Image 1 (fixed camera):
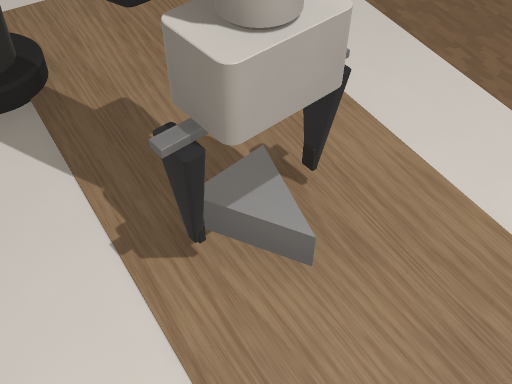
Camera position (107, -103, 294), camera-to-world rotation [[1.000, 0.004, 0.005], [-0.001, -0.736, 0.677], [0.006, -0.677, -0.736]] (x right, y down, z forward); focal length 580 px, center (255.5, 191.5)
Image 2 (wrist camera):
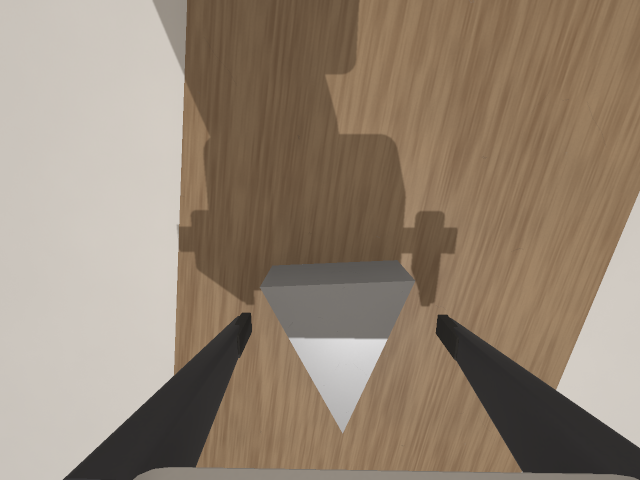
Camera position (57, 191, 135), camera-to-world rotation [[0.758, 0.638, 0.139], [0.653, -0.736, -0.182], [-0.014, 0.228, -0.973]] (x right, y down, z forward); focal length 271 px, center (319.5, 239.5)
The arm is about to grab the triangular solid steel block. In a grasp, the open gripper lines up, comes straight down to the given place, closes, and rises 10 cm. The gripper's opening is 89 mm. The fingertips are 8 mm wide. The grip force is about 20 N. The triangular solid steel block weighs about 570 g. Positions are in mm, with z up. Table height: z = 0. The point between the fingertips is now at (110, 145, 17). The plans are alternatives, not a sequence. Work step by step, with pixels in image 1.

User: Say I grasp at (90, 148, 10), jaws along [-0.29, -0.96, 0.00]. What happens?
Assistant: Open fingertips: (202, 254) and (246, 156)
Their height above the table: 10 mm
Way in: clear.
The fingers overlap it by 18 mm from their tips.
They meet a corner or a slope.
That's too steep for friction to hold.
Answer: It slips out of the fingers as they lift.

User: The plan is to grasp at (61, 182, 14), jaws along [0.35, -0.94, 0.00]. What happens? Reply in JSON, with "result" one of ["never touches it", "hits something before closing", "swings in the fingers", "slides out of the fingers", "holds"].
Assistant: Open fingertips: (169, 122) and (205, 207)
Their height above the table: 14 mm
Way in: a finger hits the triangular solid steel block at (196, 194).
Answer: {"result": "hits something before closing"}

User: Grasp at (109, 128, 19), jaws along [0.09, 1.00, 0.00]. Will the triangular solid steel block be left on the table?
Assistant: Open fingertips: (248, 277) and (261, 167)
Their height above the table: 19 mm
Way in: a finger hits the triangular solid steel block at (269, 156).
Answer: Yes
